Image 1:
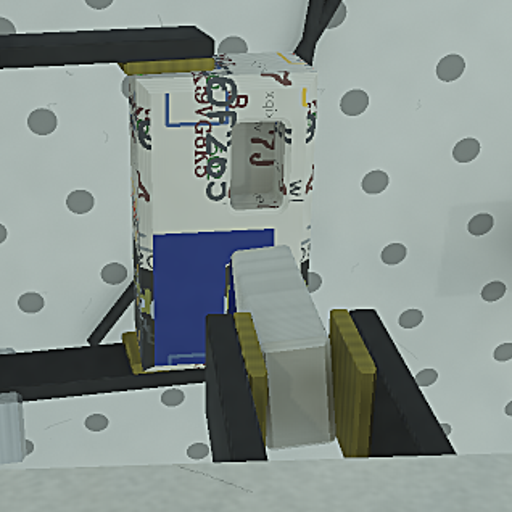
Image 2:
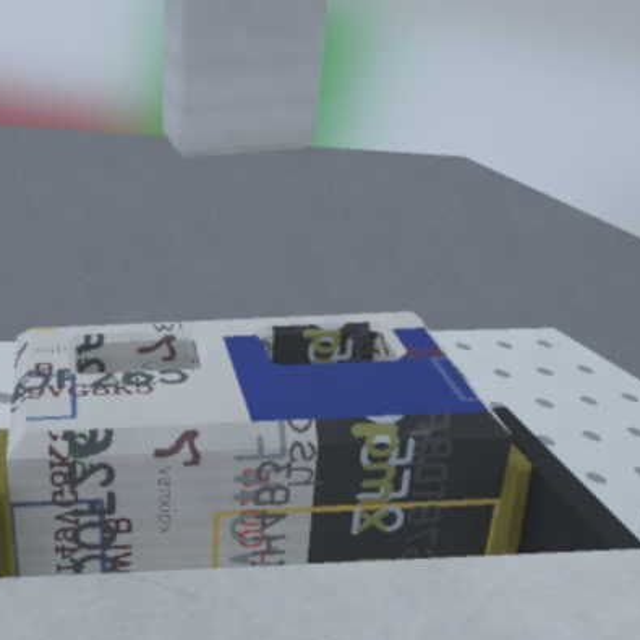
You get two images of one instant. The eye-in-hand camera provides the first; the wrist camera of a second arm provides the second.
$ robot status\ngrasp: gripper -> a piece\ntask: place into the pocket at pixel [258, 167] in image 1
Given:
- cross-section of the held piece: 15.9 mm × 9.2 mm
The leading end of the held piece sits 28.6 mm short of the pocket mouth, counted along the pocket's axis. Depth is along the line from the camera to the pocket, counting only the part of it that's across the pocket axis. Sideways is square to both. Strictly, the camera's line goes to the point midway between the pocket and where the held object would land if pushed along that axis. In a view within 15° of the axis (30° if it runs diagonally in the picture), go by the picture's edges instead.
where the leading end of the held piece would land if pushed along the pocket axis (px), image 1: x=232, y=228
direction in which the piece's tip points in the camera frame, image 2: [0.03, 0.84, 0.54]
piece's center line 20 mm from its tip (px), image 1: x=283, y=351
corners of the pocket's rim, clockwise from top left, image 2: x=74, y=337, x=194, y=332, x=203, y=365, x=75, y=371
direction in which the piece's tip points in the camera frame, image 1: [-0.02, -0.37, 0.93]
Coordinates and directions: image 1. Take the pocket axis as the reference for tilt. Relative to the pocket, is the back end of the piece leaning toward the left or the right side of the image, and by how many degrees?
Toward the left side, 3.3 degrees
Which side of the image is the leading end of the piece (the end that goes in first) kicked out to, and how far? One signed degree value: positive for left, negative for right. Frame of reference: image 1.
-3.3°
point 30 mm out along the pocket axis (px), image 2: x=133, y=124
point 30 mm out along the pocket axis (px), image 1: x=297, y=225
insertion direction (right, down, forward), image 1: [-0.09, -0.37, 0.93]
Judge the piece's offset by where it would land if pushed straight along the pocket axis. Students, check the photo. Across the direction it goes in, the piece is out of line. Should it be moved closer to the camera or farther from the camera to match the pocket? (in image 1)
Closer
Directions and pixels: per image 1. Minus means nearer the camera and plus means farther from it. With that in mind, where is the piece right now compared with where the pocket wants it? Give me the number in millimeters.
+7.9 mm
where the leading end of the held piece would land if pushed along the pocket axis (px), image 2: x=228, y=362
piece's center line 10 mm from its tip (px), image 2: x=241, y=52
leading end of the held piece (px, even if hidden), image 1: x=263, y=291
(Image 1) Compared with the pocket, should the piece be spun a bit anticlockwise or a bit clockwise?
clockwise
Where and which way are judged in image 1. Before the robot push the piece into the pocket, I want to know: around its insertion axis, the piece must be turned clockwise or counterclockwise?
Clockwise
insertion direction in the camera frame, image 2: [0.04, 0.88, 0.48]
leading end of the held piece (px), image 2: x=236, y=142
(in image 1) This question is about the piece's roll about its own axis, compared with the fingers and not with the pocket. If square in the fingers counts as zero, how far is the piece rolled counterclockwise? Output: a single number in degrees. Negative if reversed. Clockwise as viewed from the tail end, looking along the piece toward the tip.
5.9
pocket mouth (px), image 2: x=136, y=351
